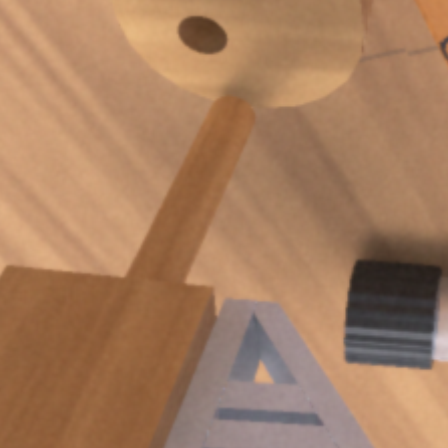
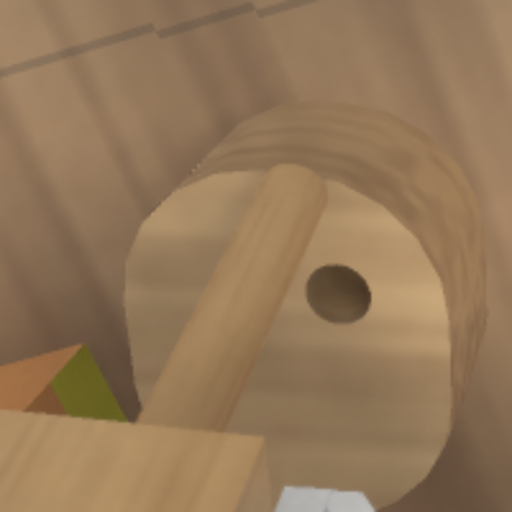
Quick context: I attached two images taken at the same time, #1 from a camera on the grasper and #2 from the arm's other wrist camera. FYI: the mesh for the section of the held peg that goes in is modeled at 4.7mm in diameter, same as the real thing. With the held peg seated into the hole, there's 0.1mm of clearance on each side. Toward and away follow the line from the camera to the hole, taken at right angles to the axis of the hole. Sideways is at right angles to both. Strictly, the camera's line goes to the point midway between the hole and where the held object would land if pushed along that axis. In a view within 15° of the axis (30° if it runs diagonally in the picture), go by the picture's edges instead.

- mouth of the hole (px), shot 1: [202, 35]
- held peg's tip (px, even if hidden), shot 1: [234, 112]
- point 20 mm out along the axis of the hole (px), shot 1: [147, 182]
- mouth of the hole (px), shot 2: [338, 294]
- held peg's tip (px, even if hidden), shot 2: [296, 189]
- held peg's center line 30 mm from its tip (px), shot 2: [159, 472]
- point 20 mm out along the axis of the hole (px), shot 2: [257, 426]
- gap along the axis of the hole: 2 mm
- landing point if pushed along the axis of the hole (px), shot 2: [302, 180]
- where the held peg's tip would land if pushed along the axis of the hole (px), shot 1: [237, 101]
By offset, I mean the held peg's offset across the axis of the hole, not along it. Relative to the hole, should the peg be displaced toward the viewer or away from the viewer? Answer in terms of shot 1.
Toward the viewer
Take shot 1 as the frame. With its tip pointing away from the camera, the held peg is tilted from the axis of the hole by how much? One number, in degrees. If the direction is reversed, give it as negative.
10
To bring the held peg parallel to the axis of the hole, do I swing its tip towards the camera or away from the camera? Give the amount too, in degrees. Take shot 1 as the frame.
towards, 10°
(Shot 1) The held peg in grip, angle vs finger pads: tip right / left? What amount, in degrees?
0°
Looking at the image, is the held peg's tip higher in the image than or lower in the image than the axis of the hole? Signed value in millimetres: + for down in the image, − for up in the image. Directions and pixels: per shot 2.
-9
